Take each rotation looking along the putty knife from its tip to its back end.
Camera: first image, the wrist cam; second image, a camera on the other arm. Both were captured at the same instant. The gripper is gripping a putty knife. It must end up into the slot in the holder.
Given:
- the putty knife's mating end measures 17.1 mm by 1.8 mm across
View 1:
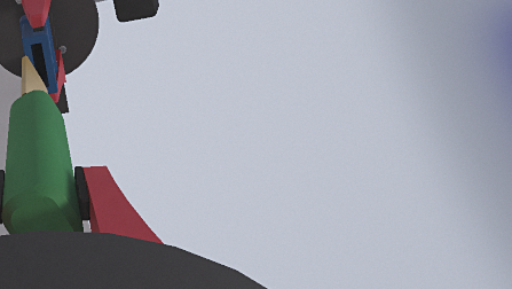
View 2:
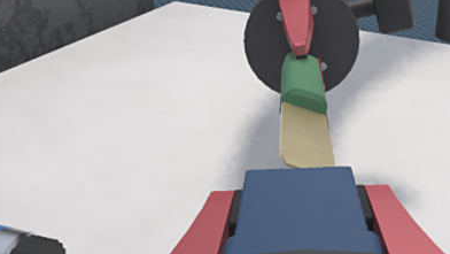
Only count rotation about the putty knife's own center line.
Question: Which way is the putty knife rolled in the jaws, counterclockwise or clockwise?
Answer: Clockwise
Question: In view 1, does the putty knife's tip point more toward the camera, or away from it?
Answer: Away
